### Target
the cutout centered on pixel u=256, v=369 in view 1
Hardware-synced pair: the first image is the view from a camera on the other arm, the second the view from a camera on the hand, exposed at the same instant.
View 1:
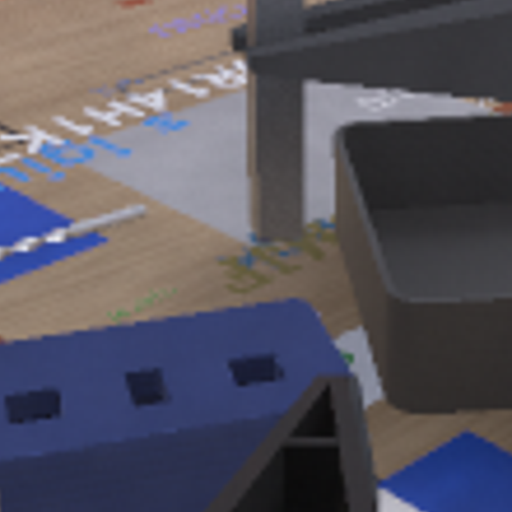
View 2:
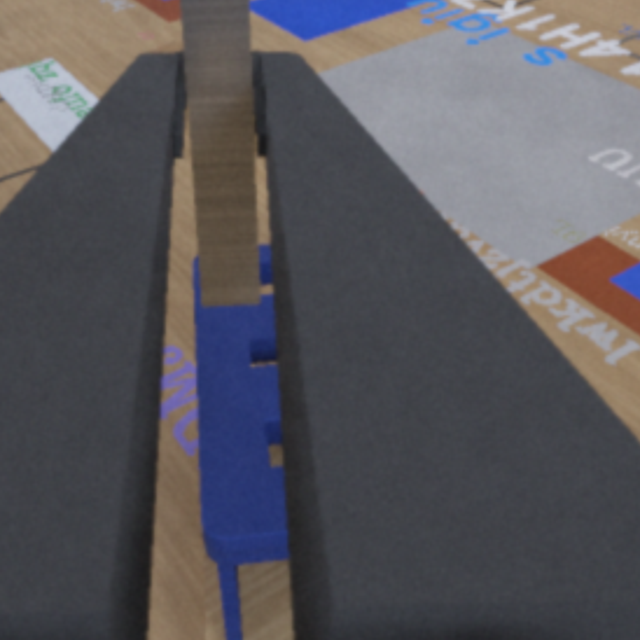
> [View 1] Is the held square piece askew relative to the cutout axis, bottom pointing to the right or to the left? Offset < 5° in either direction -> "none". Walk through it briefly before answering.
Bottom at [275, 231]
30 mm back along its center line: [275, 98]
If it were straight, that would be at [272, 100]
The difference has a component of 3.3 px to the right
At about 4.87 px/mm, that's 3.3 / 4.87 = 0.7 mm
Its tail end leans asin(0.7 / 30) = 1° that way, so its bottom points to the left
So: none

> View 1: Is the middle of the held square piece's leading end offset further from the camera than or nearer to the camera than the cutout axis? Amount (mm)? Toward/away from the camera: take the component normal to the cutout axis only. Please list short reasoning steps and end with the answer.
View 1: bottom at [275, 231], cutout at [256, 369]
View 2: bottom at [231, 288], cutout at [297, 438]
Let g be the gap along the axis, d the offset away from view 1's camera, and s the offset to the right in view 1
s ≈ 5.3 mm
In view 1 it looks 29.1 mm out along the axis: 0.85 g + 0.52 d = 29.1
In view 2 it looks -9.7 mm across the axis (right is positive): 0.98 d - 0.17 s = -9.7
Solving: g = 39.7 mm, d = -9.0 mm
So: 9.0 mm nearer

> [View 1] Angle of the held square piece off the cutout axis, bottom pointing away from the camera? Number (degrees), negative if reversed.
-2

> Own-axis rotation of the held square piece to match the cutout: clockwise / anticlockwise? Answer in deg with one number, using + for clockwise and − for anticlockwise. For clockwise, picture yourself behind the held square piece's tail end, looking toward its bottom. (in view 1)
-3
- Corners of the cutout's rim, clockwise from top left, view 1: [226, 360], [273, 353], [286, 377], [238, 385]
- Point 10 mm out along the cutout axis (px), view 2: [294, 399]
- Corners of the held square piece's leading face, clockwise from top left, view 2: [205, 273], [255, 271], [257, 304], [205, 307]
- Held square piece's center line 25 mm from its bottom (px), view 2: [224, 167]
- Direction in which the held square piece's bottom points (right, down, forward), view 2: [0.03, 0.89, 0.46]
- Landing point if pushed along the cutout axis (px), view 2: [247, 456]
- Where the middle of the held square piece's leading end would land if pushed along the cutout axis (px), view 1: [280, 389]
